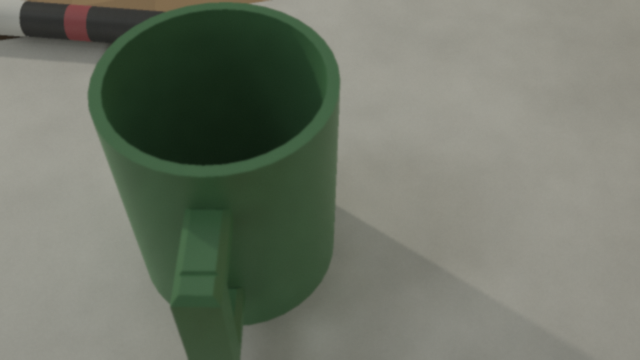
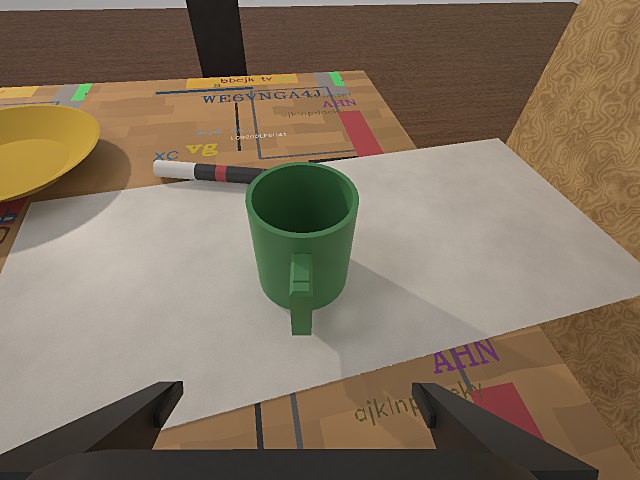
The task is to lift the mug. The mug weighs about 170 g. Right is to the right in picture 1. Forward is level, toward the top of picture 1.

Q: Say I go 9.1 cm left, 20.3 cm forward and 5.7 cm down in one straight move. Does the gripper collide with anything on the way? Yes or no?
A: Yes
